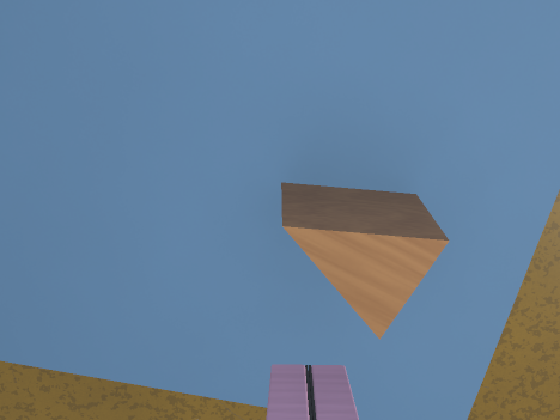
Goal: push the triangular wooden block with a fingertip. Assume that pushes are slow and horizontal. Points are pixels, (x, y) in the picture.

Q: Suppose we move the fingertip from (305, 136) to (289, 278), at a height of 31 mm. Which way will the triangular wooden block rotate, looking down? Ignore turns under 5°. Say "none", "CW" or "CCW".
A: CCW
